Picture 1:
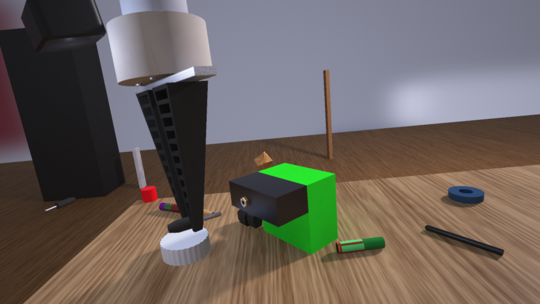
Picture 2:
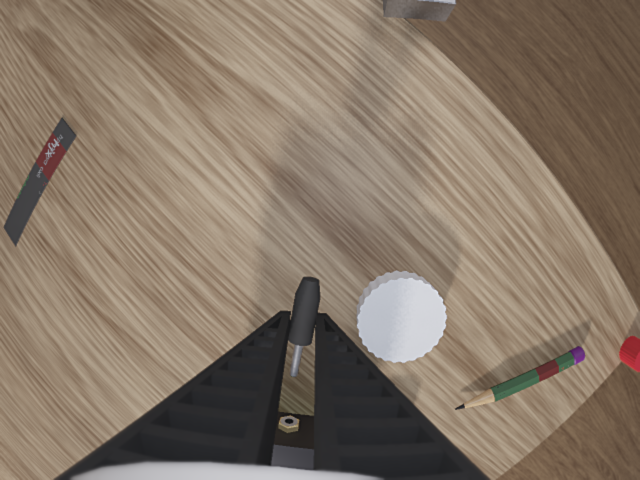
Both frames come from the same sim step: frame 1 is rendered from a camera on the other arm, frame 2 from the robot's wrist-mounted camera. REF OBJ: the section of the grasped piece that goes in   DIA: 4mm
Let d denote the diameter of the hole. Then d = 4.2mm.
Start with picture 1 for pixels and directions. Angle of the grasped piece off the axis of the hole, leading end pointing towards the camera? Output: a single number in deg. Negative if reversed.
4
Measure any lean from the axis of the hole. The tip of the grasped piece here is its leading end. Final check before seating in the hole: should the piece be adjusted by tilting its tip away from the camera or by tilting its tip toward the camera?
It should be adjusted by tilting its tip 4° away from the camera.
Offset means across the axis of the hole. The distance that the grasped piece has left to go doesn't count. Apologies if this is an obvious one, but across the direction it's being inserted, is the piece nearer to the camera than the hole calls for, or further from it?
further
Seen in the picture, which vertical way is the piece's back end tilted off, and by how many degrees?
Up, 5°
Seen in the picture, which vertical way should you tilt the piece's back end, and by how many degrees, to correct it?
Down, 5°
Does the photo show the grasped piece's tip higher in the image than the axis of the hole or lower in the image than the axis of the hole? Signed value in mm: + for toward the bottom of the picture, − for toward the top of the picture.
1.9
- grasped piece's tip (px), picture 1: (220, 213)
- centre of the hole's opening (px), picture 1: (243, 202)
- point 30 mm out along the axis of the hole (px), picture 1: (214, 213)
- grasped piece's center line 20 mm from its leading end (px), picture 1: (199, 220)
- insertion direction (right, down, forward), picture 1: [0.76, -0.21, 0.61]
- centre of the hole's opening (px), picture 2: (289, 421)
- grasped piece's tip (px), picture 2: (293, 375)
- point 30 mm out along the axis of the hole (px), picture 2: (292, 366)
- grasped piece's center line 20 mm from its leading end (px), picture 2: (300, 336)
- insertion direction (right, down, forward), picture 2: [-0.08, 0.99, 0.14]
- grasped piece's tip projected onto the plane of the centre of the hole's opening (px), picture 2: (290, 418)
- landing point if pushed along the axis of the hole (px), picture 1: (243, 204)
